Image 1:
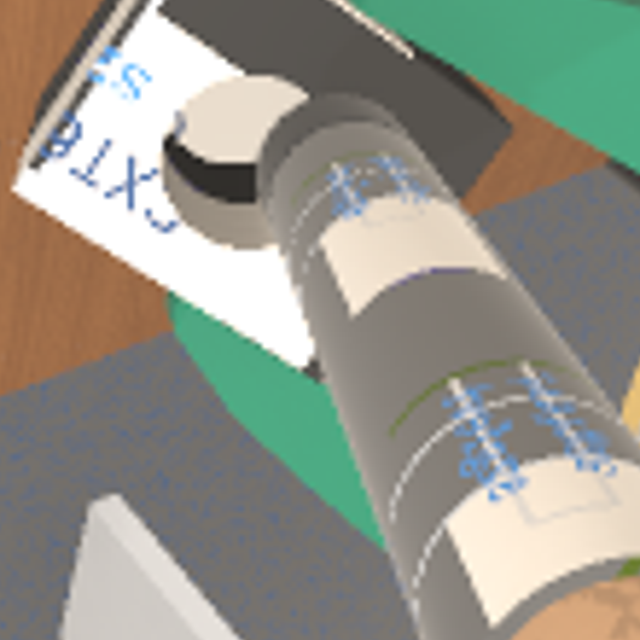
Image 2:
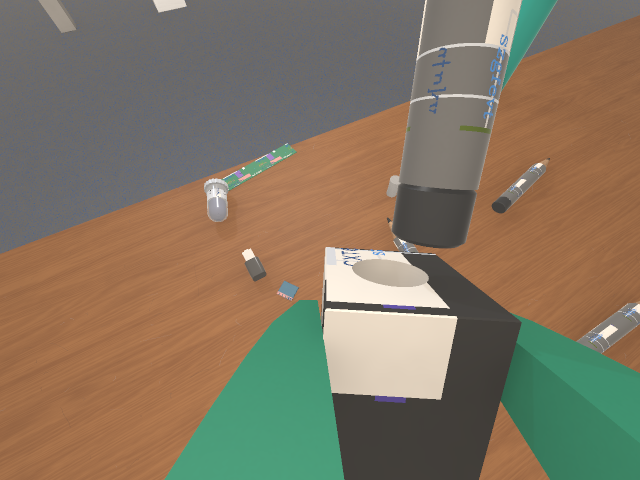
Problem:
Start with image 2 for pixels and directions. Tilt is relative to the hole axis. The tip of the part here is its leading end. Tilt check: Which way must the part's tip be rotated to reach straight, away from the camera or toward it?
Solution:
The tip must be rotated 2° toward the camera.

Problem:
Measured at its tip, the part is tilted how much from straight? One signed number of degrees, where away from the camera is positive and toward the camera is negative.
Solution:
+2°

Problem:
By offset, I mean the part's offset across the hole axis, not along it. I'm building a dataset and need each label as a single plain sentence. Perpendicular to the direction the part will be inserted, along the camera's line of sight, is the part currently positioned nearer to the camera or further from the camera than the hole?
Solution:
It is positioned nearer to the camera.

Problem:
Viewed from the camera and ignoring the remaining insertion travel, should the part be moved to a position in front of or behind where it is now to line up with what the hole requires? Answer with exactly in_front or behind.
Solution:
behind

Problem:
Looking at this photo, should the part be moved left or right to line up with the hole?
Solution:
It should be moved left.
